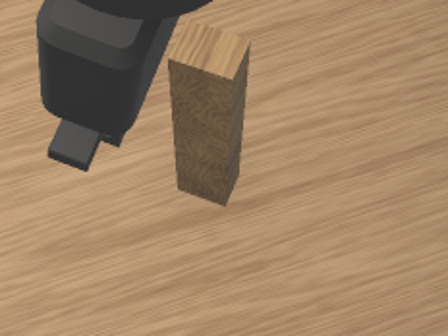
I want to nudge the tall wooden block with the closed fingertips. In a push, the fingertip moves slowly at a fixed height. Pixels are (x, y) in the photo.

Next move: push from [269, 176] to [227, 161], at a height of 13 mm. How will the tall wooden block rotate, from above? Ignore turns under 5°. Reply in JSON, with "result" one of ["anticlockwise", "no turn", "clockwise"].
{"result": "anticlockwise"}

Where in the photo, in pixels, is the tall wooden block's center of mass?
[208, 125]
